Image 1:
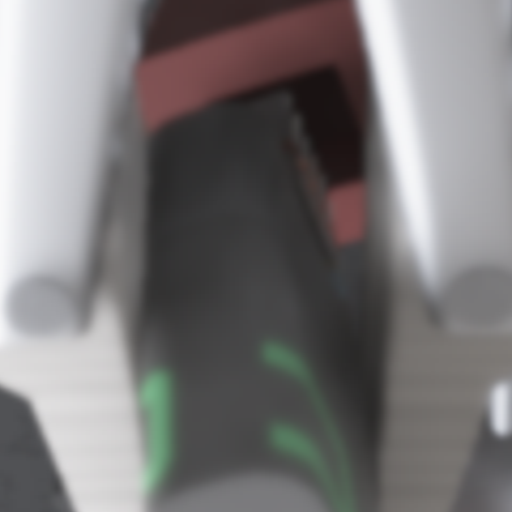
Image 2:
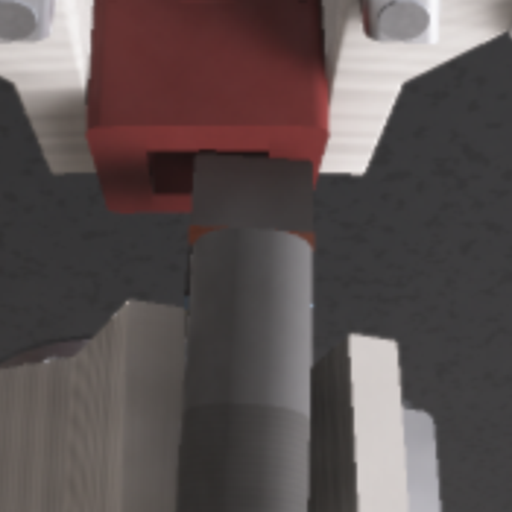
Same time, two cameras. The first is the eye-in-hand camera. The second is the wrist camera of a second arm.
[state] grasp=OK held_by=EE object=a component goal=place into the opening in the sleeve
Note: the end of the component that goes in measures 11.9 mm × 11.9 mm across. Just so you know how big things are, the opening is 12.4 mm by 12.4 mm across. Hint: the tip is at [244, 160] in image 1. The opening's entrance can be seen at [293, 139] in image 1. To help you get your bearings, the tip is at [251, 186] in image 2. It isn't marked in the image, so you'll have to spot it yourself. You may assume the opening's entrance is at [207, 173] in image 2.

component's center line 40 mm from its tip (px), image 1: [276, 463]
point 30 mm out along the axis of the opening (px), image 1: [280, 294]
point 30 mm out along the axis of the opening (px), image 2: [207, 455]
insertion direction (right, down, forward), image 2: [0.00, -0.99, 0.14]
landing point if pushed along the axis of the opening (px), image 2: [251, 173]
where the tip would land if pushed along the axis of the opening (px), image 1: [245, 154]
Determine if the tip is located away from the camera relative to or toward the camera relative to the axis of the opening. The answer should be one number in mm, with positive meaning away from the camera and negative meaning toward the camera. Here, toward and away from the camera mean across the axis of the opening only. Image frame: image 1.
2.1
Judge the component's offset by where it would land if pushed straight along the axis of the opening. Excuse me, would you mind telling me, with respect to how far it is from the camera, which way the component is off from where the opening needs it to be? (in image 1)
Too far from the camera
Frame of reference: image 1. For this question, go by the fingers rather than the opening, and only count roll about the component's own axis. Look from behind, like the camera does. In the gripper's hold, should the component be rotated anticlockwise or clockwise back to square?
It should be rotated clockwise by 19 degrees.
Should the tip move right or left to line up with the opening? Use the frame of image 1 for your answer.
right
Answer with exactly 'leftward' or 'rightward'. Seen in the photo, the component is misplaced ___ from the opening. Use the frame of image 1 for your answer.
leftward
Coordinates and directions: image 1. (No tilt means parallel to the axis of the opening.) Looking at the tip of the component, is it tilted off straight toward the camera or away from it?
Toward
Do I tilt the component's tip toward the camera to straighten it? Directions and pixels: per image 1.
No.
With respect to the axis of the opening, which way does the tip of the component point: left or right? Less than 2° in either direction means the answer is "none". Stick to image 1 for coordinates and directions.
left
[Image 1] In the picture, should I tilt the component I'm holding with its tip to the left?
No
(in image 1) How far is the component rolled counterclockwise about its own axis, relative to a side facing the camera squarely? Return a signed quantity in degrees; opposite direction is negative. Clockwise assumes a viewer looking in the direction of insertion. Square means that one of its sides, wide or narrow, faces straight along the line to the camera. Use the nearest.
16
